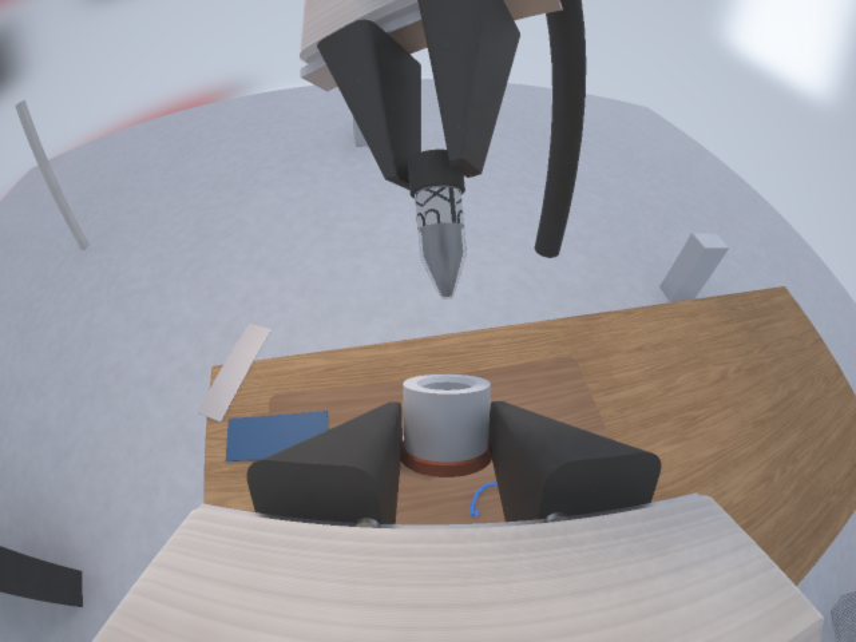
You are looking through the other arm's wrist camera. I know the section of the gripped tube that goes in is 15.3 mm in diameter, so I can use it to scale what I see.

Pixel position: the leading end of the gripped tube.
(447, 299)
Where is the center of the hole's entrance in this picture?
(446, 382)
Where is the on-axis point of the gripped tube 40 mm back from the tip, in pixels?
(436, 180)
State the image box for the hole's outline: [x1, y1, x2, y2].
[421, 377, 472, 388]
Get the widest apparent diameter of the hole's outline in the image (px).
50 px
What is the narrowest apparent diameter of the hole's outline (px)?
11 px
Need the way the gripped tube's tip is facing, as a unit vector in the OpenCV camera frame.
[0.08, 1.00, 0.05]
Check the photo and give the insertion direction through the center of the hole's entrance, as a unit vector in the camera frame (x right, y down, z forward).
[0.00, 1.00, 0.09]
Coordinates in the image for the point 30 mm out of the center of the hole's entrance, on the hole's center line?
(447, 291)
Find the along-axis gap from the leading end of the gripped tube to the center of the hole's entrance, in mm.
27.5 mm
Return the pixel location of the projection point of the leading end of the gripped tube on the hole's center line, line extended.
(447, 299)
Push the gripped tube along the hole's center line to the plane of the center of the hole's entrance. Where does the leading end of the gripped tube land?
(446, 383)
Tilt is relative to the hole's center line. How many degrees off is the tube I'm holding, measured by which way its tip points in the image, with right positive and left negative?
4.6°
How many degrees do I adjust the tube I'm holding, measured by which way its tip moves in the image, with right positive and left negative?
-4.6°
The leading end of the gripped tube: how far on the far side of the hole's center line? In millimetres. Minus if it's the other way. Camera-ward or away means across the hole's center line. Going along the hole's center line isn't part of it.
-0.1
